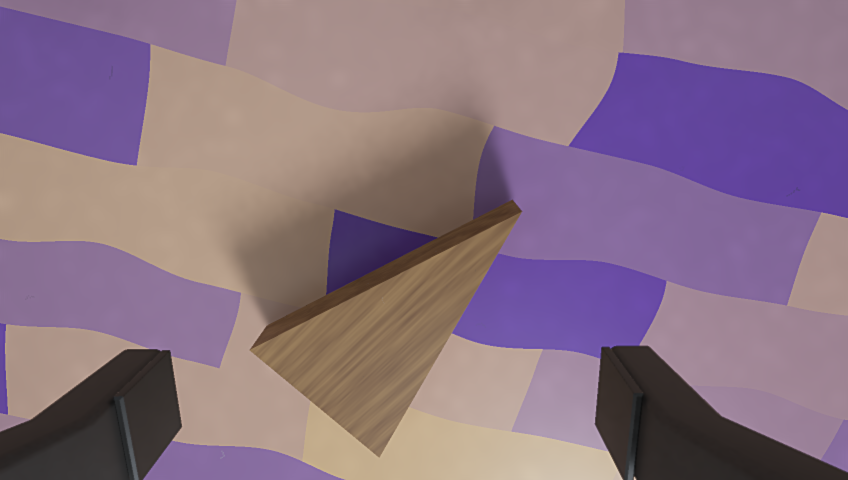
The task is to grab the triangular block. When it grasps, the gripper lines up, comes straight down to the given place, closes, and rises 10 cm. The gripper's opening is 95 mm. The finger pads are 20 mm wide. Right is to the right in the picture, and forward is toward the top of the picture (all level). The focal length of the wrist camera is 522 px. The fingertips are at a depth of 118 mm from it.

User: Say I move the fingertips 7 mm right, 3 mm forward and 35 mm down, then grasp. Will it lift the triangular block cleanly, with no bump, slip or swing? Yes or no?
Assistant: No
